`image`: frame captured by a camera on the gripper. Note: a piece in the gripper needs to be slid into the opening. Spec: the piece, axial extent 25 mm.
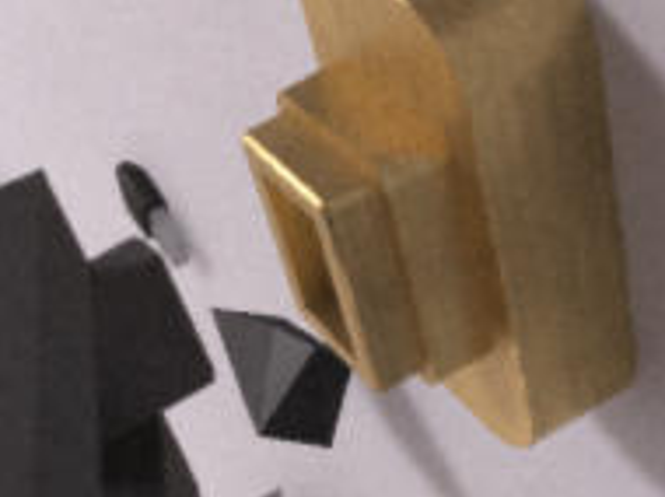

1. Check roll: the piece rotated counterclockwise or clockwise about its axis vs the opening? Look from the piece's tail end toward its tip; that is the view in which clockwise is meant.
counterclockwise
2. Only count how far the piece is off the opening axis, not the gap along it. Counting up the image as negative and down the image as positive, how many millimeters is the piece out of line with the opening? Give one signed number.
-3.3 mm
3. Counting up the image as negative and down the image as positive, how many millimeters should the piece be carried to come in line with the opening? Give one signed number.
+3.3 mm
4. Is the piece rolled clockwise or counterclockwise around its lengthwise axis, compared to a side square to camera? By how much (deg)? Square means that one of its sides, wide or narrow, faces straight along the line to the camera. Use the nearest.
clockwise, 26.7°
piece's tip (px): x=179, y=305
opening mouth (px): x=309, y=267
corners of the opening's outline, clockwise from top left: x=260, y=170, x=314, y=220, x=357, y=361, x=304, y=307
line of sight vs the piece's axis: 81.0°
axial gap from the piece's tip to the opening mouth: 14.8 mm
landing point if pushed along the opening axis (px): x=296, y=239
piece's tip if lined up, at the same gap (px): x=193, y=332
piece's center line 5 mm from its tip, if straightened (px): x=139, y=328
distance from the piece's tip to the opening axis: 3.5 mm
